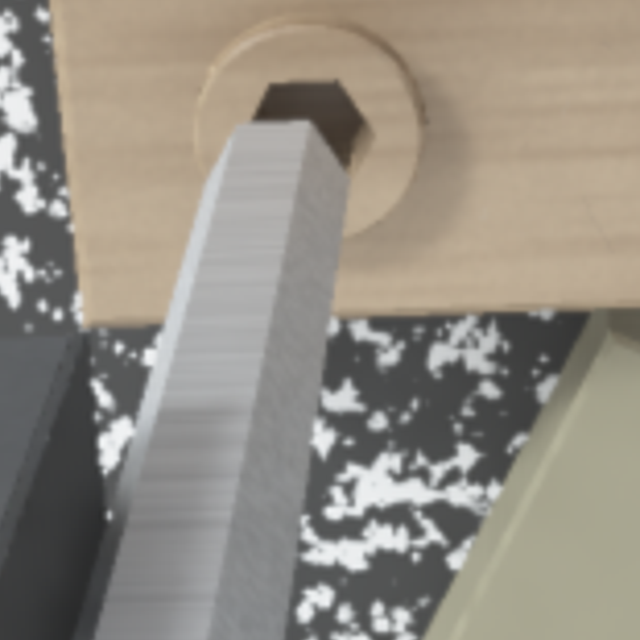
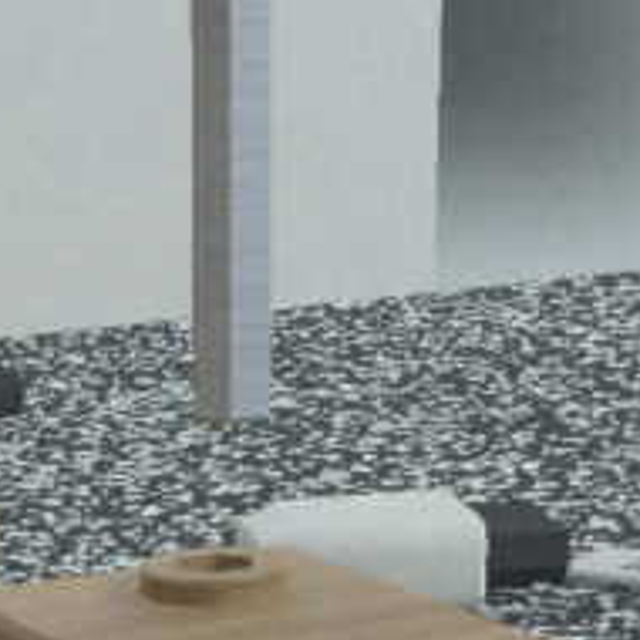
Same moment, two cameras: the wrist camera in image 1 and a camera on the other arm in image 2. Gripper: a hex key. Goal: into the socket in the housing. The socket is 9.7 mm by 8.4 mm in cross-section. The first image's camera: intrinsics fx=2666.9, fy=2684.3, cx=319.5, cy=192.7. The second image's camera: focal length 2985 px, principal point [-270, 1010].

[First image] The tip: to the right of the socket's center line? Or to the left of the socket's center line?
left
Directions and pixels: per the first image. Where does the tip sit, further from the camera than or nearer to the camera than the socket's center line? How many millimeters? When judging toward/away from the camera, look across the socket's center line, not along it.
nearer, 2.7 mm
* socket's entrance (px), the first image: [308, 138]
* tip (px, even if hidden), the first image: [278, 179]
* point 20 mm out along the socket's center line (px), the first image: [287, 241]
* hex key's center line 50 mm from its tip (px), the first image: [198, 545]
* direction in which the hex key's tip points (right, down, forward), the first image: [0.06, -0.35, 0.94]
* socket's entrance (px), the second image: [213, 563]
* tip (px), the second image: [231, 417]
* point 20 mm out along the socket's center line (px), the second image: [213, 381]
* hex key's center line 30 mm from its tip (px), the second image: [231, 129]
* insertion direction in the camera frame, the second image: [0.06, 0.93, 0.36]
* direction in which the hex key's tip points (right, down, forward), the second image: [0.06, 0.93, 0.36]
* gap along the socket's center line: 16.5 mm
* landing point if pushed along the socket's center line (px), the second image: [232, 567]
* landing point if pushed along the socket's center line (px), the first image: [296, 98]
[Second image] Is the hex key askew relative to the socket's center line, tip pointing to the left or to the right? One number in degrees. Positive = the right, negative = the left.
0
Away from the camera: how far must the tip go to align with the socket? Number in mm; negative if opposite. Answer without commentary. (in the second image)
+2.3
